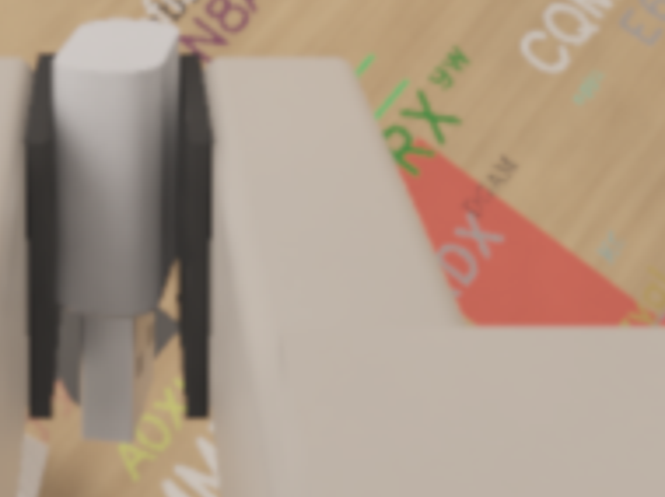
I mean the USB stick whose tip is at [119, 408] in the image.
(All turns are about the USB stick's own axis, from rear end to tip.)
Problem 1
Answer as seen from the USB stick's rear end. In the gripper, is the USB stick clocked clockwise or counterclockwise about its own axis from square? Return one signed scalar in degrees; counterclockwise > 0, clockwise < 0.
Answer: -10
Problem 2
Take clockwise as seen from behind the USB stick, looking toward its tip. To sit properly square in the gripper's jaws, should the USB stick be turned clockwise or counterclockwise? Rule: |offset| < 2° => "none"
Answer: counterclockwise
